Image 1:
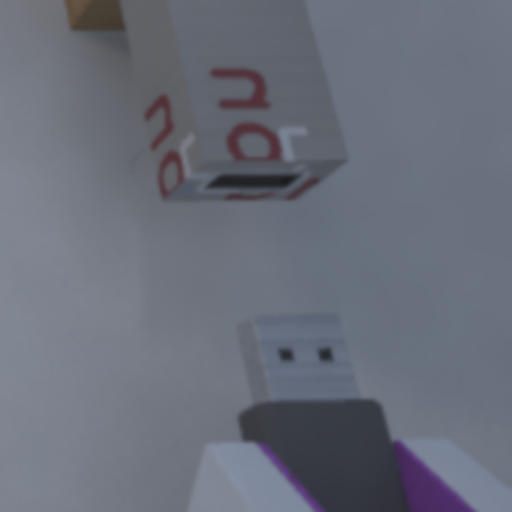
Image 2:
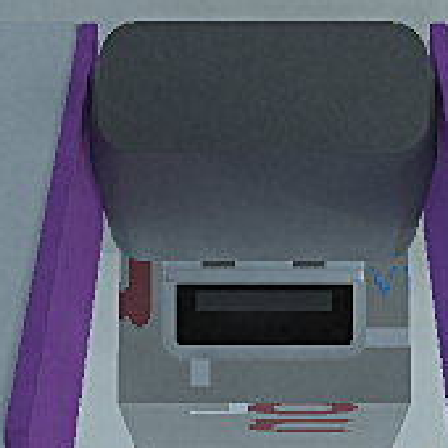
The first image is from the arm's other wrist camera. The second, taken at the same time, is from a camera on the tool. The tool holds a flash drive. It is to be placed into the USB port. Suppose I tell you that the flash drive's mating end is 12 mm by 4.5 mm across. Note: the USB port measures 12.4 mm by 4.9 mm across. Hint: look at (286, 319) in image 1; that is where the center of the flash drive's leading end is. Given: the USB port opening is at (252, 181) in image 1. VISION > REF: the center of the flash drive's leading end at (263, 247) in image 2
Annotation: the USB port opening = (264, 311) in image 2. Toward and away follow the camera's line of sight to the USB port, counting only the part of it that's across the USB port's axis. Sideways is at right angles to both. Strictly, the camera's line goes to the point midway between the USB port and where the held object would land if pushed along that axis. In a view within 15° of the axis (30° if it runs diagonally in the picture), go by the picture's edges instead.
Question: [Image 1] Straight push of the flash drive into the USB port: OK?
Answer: Yes. It's lined up and straight, so push it straight in.
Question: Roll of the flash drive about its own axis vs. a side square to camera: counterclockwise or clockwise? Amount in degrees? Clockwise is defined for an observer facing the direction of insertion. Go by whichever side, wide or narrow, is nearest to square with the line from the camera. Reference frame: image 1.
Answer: clockwise, 33 degrees
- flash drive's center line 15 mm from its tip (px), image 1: (313, 429)
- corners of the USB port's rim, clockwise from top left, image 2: (176, 277), (352, 277), (353, 345), (175, 345)
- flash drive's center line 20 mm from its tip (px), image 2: (263, 165)
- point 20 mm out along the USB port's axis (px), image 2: (264, 250)
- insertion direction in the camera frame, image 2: [0.00, 0.29, 0.96]
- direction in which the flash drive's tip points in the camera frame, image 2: [0.00, 0.29, 0.96]
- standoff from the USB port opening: 20.5 mm
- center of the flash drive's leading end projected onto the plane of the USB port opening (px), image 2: (263, 311)
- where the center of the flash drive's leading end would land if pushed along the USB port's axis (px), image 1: (252, 181)
